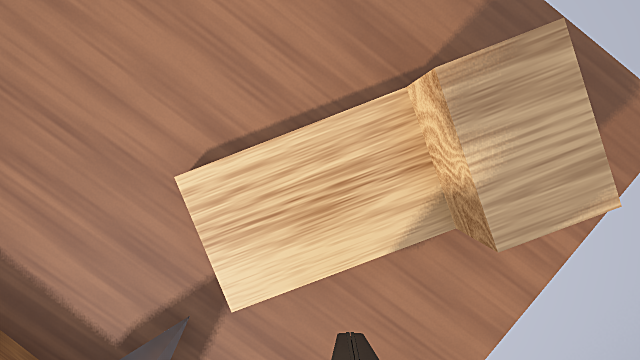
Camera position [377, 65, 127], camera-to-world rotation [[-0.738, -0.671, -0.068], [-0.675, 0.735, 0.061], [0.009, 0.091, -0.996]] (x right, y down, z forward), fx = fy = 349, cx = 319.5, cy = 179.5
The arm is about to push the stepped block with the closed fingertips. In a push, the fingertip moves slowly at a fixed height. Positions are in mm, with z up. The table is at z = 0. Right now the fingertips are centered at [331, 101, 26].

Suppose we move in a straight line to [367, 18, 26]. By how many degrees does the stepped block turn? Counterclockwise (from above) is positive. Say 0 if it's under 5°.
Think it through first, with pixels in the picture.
The push goes from [349, 338] to [459, 48].
In the picture, it goes mostly up.
The center of mass is at [417, 166]. Projected to the push's height, it's at [429, 168].
The push's line passes left of the center of mass.
Pushing up, left of the center of mass, turns it clockwise.
Answer: -13

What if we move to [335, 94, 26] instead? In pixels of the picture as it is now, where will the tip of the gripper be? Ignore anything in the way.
[356, 315]

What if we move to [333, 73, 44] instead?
[426, 291]

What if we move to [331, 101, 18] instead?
[347, 324]

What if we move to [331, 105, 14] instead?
[338, 326]
